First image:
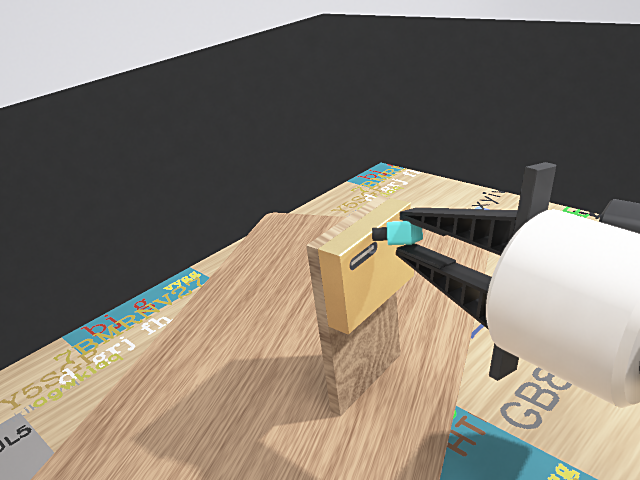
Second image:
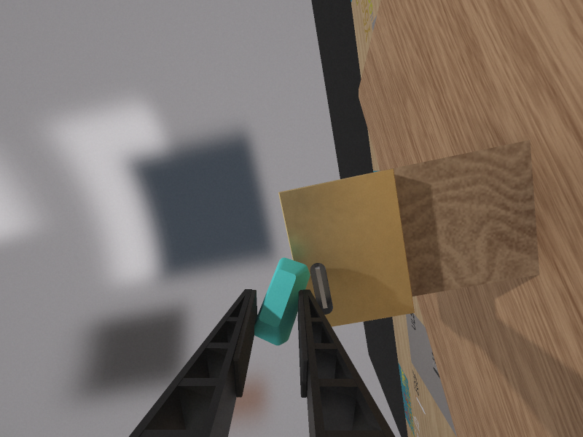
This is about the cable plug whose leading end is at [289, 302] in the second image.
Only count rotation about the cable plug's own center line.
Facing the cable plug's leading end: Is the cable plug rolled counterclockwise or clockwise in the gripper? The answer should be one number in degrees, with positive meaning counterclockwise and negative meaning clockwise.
21
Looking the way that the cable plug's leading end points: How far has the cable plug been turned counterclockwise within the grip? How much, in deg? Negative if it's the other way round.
-21
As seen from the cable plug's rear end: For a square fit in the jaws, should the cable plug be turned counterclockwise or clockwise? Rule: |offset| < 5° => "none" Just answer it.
counterclockwise
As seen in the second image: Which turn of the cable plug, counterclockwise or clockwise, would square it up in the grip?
counterclockwise
